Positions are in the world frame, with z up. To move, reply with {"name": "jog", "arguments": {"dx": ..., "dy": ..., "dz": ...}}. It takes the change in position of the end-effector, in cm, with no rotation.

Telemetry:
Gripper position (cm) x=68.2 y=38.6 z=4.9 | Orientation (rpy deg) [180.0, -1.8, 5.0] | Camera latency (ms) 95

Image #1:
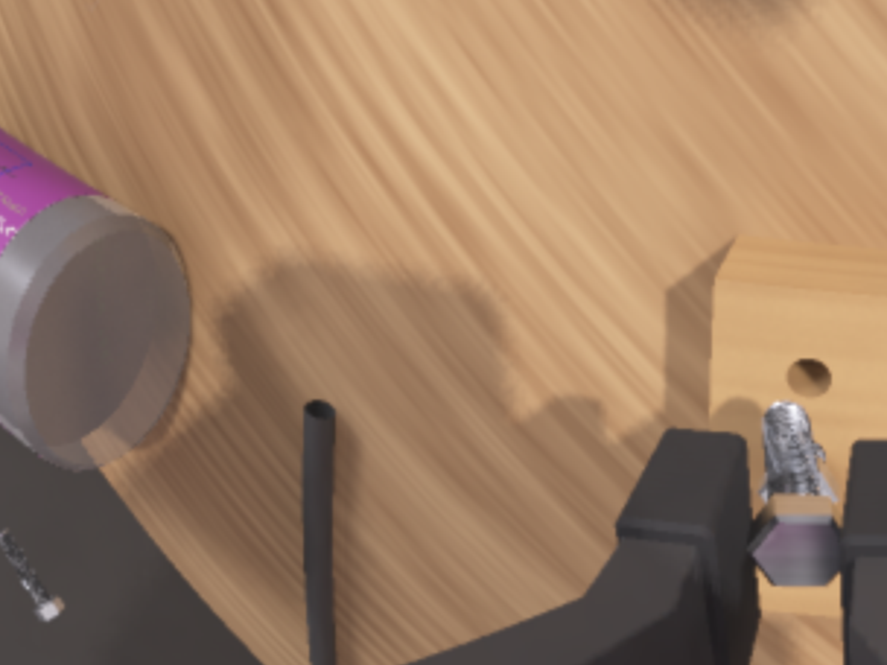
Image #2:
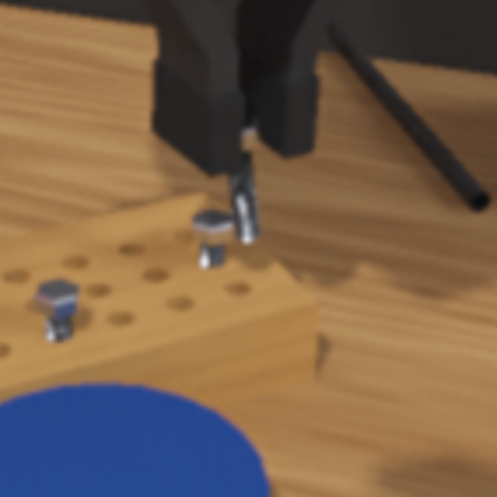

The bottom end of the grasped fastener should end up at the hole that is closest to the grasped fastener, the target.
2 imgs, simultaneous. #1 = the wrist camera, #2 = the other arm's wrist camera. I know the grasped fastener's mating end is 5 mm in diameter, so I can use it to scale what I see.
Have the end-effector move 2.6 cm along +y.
{"name": "jog", "arguments": {"dx": 0.0, "dy": 2.6, "dz": 0.0}}
